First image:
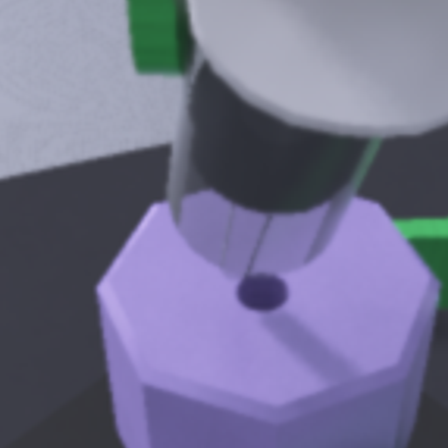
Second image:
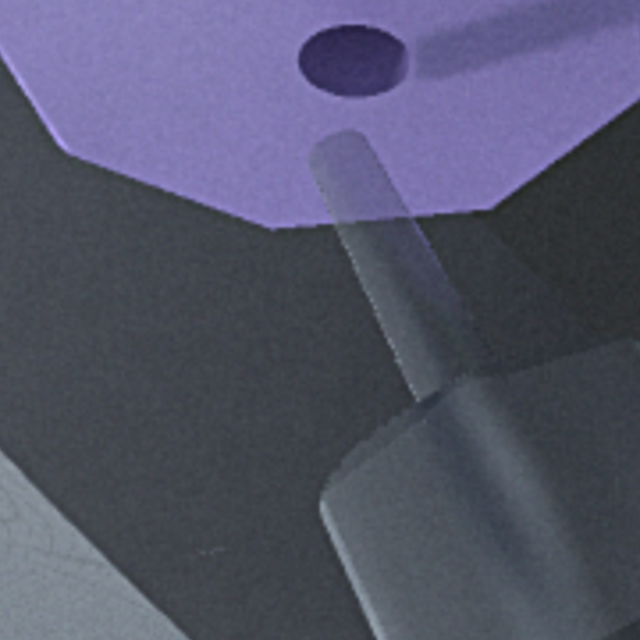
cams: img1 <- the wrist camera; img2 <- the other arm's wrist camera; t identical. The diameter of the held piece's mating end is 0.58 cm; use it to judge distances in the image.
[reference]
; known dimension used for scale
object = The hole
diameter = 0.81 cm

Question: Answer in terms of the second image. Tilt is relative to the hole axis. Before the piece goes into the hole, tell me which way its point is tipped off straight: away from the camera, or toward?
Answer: Away
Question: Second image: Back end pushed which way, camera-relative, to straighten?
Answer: Away from the camera.
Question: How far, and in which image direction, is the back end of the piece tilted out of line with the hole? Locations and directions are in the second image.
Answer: 24° to the right
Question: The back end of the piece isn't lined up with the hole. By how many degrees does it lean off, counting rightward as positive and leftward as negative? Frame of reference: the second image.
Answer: +24°
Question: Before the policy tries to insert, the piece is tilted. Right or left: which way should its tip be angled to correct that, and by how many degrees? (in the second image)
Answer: Right, 24 degrees
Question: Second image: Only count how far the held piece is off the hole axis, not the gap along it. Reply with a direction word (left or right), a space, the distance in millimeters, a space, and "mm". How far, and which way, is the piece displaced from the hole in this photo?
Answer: left 1.0 mm
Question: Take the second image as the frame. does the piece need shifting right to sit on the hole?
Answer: yes
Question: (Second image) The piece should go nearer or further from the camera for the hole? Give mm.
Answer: Nearer, 3.9 mm.
